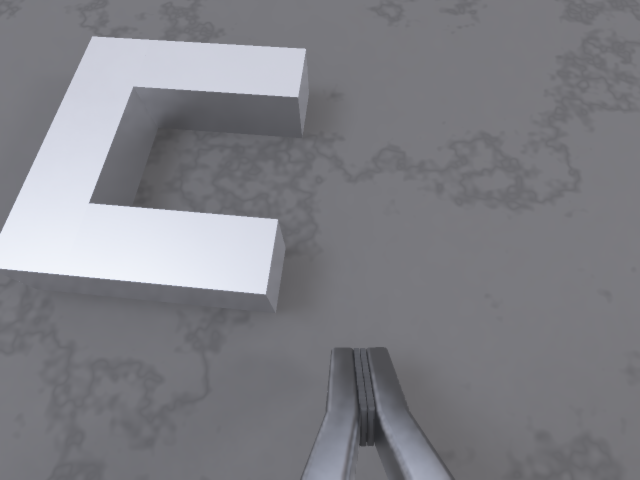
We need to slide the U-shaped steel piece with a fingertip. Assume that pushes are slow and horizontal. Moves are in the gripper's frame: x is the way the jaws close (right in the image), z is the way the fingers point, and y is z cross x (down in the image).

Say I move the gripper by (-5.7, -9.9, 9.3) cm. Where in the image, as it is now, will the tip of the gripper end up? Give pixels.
(225, 65)

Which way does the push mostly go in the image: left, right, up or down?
up

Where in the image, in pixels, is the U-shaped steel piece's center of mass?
(158, 162)

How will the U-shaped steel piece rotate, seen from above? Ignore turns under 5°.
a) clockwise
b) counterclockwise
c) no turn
b

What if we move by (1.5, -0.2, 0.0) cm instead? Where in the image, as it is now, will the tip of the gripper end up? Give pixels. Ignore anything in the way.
(405, 358)

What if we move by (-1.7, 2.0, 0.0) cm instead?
(309, 411)

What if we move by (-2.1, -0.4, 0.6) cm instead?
(297, 343)
